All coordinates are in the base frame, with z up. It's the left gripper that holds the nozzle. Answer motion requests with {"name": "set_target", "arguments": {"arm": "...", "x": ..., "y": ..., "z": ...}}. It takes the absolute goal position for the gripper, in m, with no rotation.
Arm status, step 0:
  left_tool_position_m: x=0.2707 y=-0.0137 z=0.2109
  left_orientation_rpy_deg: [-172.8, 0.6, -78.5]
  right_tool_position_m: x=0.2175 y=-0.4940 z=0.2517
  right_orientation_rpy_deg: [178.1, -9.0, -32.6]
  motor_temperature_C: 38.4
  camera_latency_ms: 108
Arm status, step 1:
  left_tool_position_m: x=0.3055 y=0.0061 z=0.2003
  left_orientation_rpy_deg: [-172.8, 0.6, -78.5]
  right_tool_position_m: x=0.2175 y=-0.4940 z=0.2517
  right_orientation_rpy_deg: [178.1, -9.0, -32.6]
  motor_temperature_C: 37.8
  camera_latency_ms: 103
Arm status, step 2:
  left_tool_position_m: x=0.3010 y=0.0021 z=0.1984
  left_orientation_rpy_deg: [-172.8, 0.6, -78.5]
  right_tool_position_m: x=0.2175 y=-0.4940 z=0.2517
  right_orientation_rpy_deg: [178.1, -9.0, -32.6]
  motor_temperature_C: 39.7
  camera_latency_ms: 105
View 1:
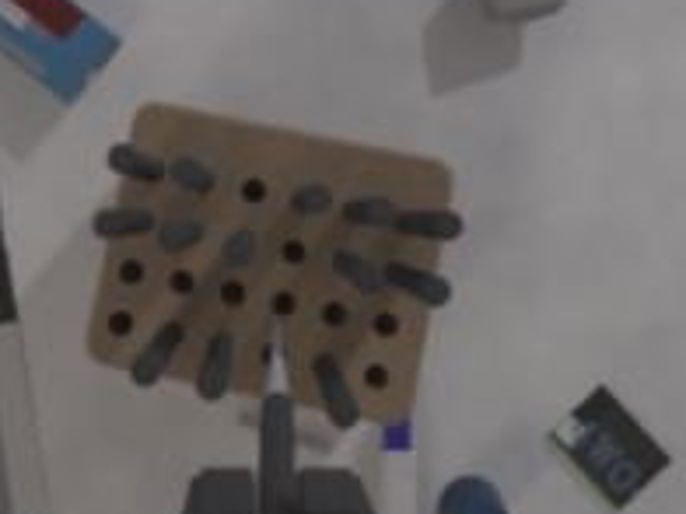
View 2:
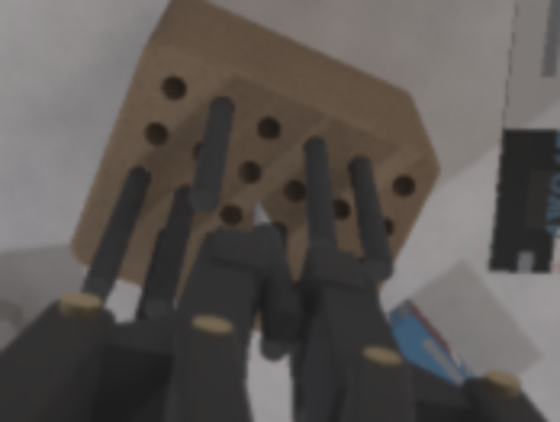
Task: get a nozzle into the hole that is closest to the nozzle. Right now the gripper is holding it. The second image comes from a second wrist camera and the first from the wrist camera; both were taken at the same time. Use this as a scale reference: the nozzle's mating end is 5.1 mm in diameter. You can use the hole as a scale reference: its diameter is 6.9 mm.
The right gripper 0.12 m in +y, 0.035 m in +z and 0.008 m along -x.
{"name": "set_target", "arguments": {"arm": "right", "x": 0.2095, "y": -0.3740, "z": 0.2867}}
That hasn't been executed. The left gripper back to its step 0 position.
{"name": "set_target", "arguments": {"arm": "left", "x": 0.2707, "y": -0.0137, "z": 0.2109}}
